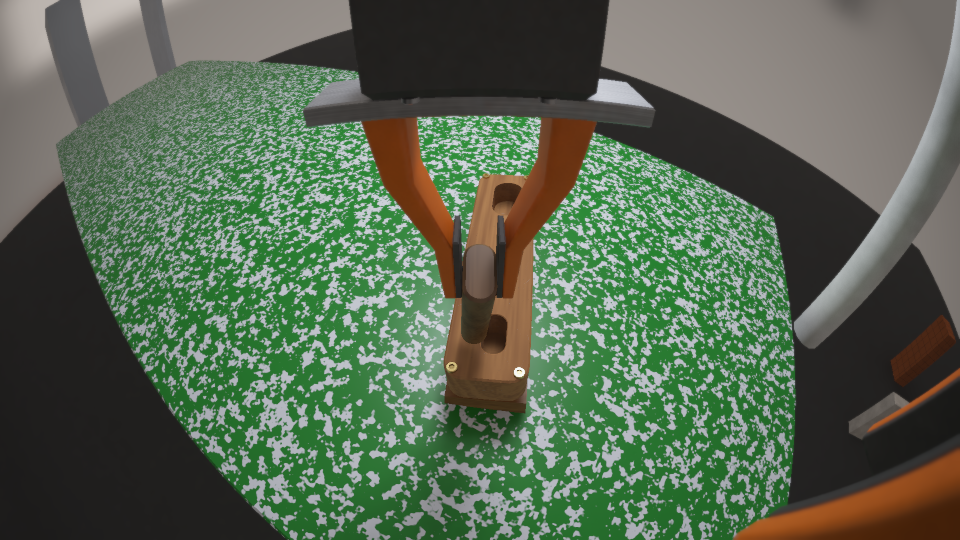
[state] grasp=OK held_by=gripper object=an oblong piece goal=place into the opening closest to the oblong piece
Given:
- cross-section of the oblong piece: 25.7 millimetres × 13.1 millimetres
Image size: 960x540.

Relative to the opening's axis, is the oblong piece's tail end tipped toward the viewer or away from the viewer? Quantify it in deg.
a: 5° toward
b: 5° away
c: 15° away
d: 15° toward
d
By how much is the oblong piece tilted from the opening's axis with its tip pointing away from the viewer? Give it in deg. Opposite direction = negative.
15
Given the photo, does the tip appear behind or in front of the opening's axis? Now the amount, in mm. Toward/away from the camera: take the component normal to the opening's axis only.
2.8 mm in front
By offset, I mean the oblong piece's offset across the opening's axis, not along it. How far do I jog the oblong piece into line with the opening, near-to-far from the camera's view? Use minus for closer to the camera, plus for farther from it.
+2.8 mm
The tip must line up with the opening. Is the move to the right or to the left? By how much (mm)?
10.6 mm right
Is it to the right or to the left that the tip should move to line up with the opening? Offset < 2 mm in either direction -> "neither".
Right
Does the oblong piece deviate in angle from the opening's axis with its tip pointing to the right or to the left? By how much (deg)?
5° left
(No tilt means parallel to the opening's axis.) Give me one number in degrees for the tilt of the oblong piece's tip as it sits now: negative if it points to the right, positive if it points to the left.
+5°
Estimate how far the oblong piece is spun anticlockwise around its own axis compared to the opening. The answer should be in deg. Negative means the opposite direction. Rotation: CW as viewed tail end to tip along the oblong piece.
7
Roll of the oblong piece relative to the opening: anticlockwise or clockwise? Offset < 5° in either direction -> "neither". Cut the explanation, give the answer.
Anticlockwise
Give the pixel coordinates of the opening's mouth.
(494, 333)
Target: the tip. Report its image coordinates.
(473, 320)
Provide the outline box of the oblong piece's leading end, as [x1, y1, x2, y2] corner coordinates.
[463, 300, 484, 342]
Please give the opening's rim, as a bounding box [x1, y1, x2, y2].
[480, 314, 507, 353]
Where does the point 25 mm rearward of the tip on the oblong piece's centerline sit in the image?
(476, 301)
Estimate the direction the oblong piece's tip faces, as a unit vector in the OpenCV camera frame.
[-0.06, 0.45, 0.89]
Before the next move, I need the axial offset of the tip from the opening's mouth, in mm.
17.0
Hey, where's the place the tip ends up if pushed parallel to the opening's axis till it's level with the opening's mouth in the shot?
(475, 338)
